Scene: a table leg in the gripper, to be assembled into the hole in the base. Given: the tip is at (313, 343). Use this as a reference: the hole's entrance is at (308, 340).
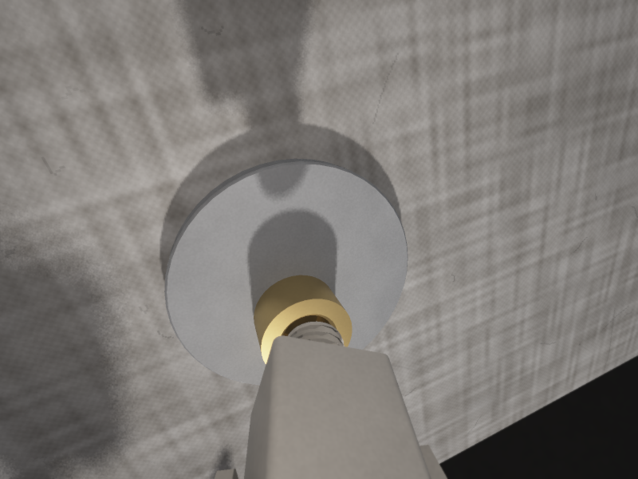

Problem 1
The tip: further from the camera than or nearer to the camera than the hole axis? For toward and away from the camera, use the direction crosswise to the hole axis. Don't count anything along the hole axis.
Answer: Nearer
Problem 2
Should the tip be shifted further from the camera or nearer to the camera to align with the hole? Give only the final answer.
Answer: Further
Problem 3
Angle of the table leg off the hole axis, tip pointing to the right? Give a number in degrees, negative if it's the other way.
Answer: 14
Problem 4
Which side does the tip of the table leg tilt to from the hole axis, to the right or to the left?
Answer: Right
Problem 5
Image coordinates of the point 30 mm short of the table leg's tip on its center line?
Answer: (324, 457)
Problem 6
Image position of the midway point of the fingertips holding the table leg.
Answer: (325, 472)
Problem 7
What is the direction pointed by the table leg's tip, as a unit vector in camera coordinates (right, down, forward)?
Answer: [-0.08, -0.40, 0.91]
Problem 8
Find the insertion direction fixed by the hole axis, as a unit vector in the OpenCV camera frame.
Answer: [-0.32, -0.36, 0.88]
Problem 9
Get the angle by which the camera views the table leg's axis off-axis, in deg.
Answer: 42°
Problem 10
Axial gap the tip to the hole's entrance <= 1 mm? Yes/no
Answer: No
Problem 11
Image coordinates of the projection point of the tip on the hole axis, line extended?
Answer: (321, 367)
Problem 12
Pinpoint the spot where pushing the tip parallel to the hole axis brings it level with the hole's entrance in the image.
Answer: (301, 318)
